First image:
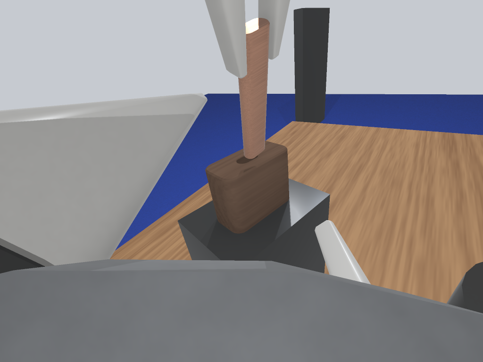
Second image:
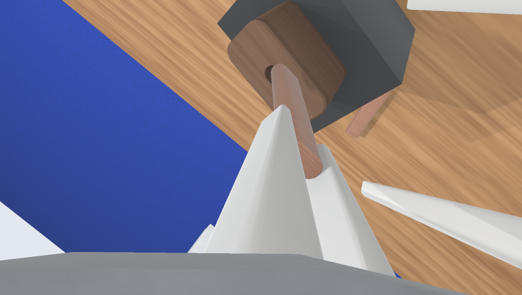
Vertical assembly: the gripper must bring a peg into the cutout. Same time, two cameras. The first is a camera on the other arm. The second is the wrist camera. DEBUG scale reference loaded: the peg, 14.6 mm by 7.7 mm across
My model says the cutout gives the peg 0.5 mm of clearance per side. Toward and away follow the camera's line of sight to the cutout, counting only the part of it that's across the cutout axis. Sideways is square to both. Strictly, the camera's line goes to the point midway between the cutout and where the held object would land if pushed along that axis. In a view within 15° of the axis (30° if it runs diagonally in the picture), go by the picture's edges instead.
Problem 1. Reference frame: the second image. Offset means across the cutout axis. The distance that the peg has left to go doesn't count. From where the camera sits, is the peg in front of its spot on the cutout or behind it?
in front
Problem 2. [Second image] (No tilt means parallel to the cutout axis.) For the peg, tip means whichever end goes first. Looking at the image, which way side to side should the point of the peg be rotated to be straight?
Right
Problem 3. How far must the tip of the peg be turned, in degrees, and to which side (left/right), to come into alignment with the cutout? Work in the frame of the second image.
16 degrees, right
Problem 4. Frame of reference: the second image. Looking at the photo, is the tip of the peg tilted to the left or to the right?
To the left.
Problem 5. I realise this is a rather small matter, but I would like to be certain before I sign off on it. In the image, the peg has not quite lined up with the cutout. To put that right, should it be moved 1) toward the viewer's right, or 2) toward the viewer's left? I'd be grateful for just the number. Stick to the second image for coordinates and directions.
2
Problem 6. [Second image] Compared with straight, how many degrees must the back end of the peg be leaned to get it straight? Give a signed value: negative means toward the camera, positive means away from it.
+20°
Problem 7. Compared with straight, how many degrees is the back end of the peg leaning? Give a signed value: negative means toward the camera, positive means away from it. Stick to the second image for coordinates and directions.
-20°
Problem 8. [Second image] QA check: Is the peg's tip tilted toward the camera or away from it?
The tip is tilted 20° away from the camera.
